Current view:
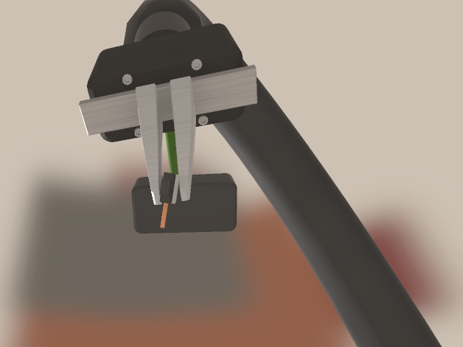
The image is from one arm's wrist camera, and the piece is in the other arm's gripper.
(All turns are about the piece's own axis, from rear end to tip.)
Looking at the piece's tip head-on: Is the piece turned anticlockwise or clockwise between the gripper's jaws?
clockwise

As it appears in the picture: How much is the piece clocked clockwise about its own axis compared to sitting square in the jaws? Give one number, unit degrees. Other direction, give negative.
17

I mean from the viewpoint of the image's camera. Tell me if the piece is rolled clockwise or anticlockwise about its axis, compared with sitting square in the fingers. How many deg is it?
clockwise, 17 degrees

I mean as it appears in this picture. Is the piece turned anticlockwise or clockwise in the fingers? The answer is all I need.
clockwise
